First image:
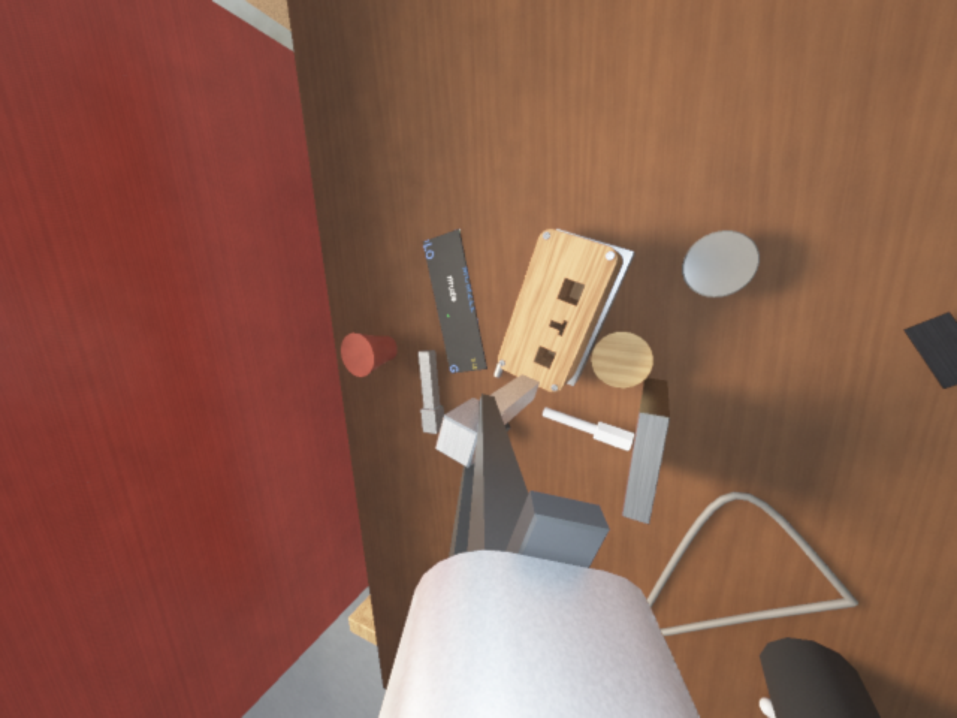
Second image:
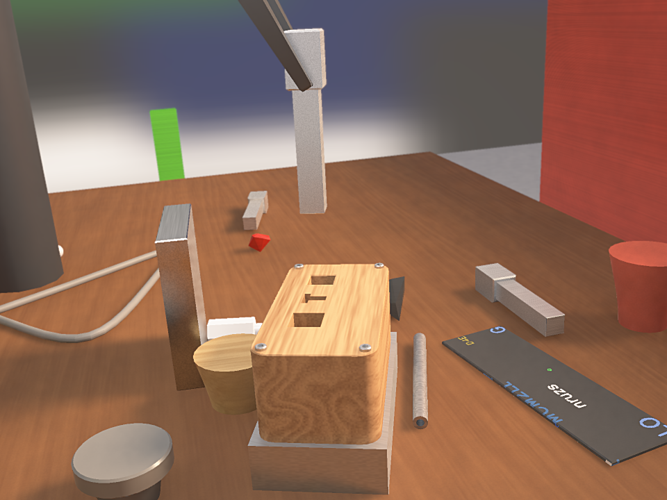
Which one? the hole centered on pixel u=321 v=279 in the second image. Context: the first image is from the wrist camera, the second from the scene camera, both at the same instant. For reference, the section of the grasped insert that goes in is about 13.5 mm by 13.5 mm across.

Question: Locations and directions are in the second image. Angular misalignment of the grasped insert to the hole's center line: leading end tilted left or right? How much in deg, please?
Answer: Left, 1 degree
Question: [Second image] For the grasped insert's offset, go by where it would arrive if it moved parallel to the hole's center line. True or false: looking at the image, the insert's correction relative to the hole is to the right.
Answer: True
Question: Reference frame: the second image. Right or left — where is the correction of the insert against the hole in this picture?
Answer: Right
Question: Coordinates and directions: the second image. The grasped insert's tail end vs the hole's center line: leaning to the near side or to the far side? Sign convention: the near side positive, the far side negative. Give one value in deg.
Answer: 0
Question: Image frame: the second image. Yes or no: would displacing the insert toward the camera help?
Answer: Yes
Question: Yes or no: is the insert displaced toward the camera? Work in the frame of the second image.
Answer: No
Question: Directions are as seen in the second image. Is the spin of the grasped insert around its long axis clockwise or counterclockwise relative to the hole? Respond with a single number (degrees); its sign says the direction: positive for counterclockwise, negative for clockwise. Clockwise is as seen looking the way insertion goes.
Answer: 2
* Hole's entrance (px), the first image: (544, 357)
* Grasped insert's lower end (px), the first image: (528, 386)
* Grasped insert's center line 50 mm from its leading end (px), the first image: (497, 409)
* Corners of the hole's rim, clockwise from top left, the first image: (539, 345), (556, 353), (549, 369), (533, 361)
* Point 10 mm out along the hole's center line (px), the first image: (540, 360)
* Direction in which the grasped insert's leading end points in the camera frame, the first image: [0.46, -0.22, 0.86]
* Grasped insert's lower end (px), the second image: (313, 210)
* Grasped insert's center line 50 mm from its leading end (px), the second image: (308, 120)
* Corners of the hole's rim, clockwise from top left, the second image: (310, 275), (335, 274), (332, 284), (306, 284)
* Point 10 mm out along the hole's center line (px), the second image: (320, 262)
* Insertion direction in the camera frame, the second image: [0.06, 0.94, 0.33]
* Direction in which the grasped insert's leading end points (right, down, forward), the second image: [0.05, 0.95, 0.32]
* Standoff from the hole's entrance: 36.2 mm
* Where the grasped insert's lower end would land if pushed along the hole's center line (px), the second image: (317, 271)
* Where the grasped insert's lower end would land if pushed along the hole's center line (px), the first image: (543, 374)
